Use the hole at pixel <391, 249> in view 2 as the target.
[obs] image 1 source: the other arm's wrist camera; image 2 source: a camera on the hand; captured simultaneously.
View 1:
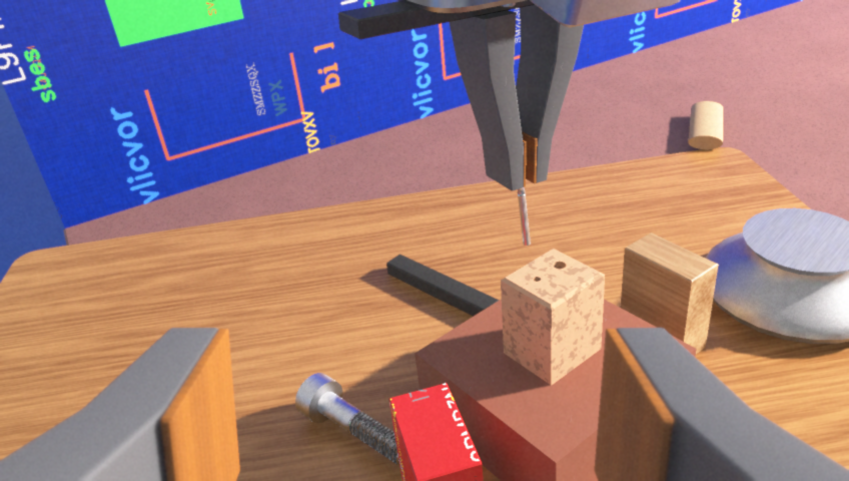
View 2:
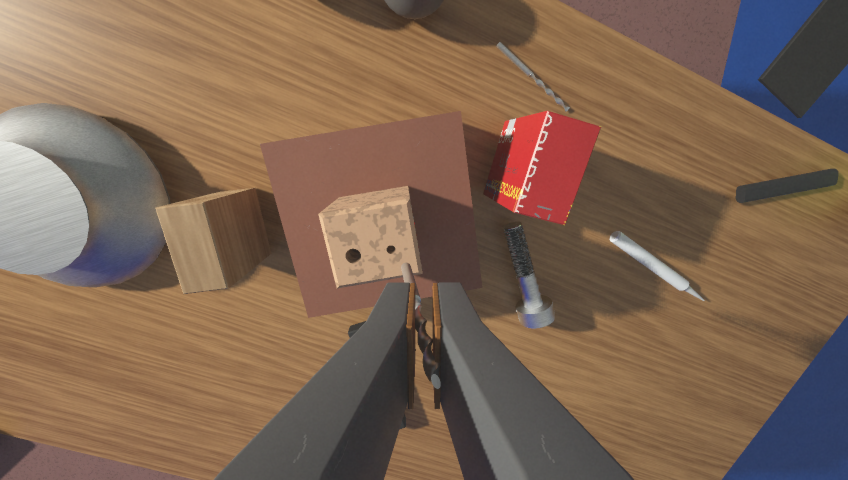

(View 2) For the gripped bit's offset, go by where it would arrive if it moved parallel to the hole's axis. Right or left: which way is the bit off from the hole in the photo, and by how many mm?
Right, 5.3 mm
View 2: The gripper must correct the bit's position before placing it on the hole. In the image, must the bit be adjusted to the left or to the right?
To the left
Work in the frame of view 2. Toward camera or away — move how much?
0.7 mm away from the camera.
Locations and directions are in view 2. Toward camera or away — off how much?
0.7 mm toward the camera.
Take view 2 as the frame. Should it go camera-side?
No.
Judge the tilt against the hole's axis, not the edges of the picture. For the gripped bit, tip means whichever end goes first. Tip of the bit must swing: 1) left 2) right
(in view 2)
2
